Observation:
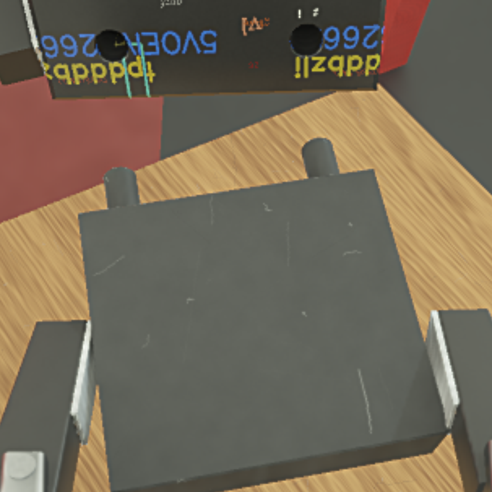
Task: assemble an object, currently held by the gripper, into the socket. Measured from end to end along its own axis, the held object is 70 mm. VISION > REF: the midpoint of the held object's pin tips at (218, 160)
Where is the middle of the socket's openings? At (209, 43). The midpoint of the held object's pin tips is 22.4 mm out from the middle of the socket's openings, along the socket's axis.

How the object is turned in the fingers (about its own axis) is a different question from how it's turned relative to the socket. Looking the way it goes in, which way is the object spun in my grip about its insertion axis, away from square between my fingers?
Clockwise

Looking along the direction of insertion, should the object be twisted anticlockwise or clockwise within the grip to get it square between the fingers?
anticlockwise

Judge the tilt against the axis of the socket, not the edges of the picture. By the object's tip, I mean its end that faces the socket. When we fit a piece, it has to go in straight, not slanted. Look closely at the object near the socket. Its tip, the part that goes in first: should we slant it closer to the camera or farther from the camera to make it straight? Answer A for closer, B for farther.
B

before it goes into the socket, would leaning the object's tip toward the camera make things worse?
yes

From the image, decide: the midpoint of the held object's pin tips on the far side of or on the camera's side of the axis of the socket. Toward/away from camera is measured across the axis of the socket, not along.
far side

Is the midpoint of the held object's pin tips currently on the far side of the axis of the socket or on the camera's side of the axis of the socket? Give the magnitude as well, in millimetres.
far side, 14.3 mm

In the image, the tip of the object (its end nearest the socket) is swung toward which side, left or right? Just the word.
left

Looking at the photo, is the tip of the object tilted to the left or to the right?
To the left.

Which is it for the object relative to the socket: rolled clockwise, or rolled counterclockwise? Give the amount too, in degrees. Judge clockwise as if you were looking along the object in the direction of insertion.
0.0°

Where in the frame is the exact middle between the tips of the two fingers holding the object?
(262, 332)

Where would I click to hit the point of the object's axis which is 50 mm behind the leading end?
(262, 374)

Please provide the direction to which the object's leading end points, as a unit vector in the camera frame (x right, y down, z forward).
[-0.19, -0.91, 0.36]

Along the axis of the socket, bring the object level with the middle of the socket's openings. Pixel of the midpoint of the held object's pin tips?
(220, 104)

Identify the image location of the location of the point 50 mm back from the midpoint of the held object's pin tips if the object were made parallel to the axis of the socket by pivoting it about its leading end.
(213, 331)
